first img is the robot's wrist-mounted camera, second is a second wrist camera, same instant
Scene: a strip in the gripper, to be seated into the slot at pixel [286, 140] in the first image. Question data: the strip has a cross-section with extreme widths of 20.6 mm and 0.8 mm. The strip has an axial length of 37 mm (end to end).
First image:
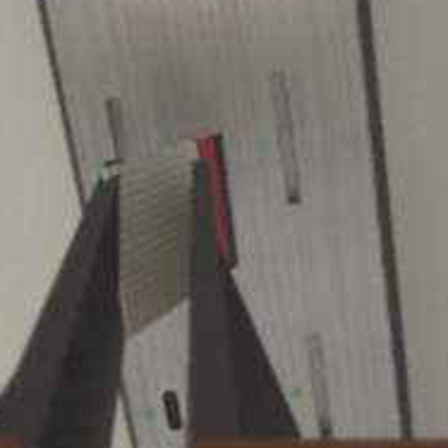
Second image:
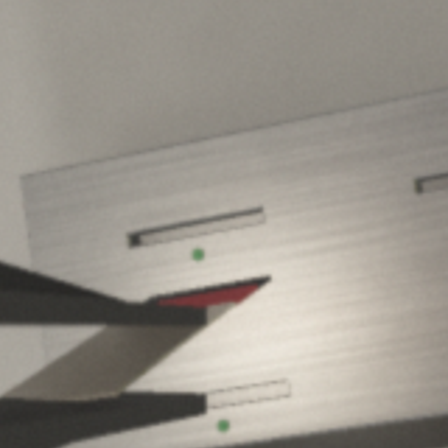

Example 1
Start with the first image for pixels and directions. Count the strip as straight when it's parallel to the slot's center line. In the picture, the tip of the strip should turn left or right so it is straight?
left
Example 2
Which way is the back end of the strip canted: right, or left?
It's canted left.
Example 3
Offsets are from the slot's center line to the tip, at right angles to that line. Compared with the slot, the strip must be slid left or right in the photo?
Right
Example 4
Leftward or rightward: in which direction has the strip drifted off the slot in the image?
Leftward
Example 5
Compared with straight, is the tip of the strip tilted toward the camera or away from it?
The tip is tilted 13° away from the camera.
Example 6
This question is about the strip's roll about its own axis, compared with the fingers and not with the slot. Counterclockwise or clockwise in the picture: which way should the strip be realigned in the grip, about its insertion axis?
clockwise
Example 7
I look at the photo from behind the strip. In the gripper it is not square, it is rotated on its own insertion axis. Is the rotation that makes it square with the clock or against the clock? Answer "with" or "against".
with
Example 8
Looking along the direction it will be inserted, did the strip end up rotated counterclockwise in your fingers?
Yes
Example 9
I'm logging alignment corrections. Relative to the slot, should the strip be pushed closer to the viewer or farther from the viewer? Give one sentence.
It should be pushed closer to the viewer.
